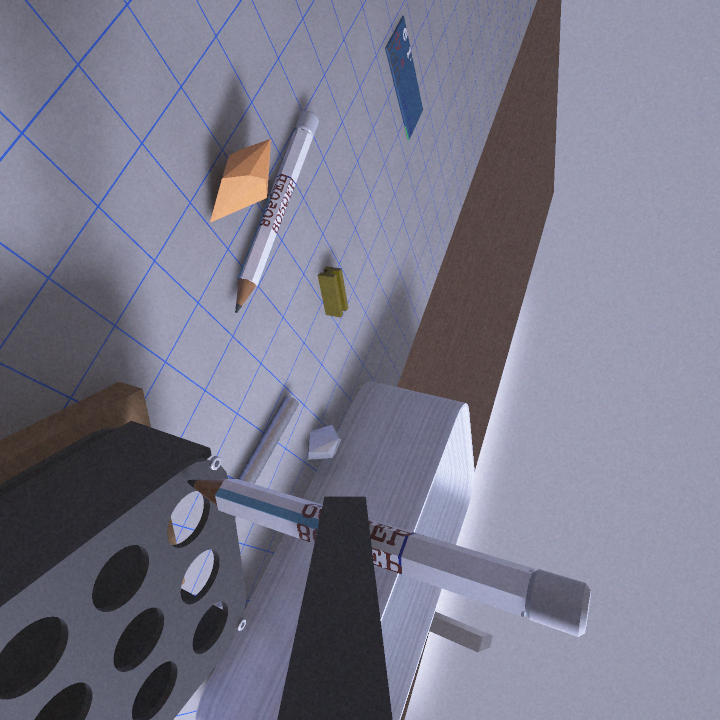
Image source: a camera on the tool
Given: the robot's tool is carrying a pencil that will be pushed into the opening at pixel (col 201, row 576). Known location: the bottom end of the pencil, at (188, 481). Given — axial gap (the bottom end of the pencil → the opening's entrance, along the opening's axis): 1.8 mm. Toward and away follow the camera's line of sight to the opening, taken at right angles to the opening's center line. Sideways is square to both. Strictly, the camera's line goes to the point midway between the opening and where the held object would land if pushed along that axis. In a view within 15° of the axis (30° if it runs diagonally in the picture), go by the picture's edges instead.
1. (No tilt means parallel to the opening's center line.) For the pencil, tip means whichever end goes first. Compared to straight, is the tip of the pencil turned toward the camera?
No

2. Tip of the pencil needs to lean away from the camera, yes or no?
No

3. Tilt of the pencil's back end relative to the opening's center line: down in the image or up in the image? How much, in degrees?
up, 2°

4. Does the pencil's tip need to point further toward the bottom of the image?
No

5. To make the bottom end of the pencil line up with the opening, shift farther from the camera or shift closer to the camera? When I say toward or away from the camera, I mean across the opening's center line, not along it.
farther

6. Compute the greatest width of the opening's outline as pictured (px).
60 px

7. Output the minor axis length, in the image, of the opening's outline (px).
29 px

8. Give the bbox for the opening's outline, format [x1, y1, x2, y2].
[180, 549, 219, 604]

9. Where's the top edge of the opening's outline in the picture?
(214, 550)

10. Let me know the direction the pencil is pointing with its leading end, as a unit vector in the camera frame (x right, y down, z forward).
[-0.87, -0.11, 0.48]

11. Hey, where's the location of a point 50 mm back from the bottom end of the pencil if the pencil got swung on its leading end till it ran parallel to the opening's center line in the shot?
(335, 539)

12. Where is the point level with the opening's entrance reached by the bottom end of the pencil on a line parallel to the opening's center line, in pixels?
(183, 479)
